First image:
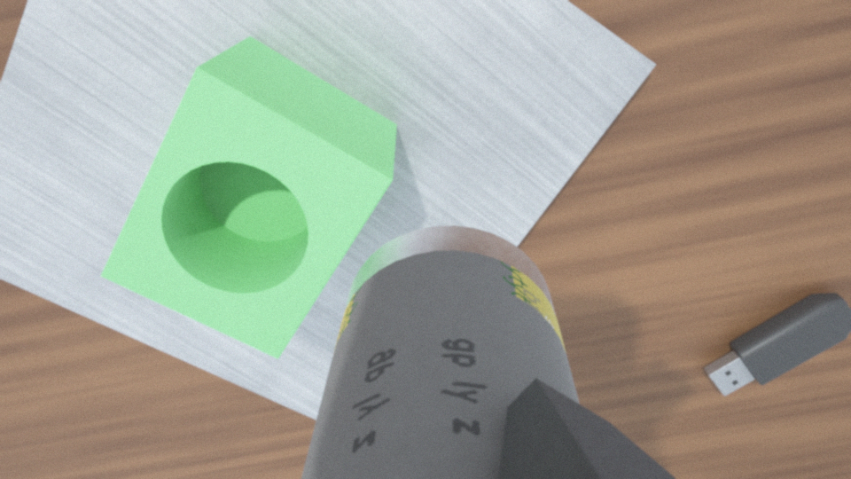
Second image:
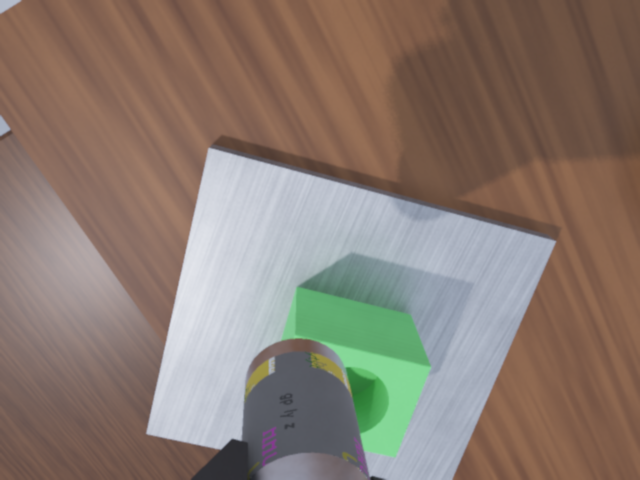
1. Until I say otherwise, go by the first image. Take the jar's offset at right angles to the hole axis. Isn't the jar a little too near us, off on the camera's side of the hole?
Yes
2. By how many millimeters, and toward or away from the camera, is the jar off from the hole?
20.3 mm toward the camera.
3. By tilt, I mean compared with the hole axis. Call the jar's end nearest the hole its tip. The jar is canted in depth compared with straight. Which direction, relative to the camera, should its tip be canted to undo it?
Away from the camera
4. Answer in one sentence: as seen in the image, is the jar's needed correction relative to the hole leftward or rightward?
Its needed correction is leftward.
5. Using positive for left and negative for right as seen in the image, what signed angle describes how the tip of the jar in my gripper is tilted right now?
-2°
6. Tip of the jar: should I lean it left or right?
Left.
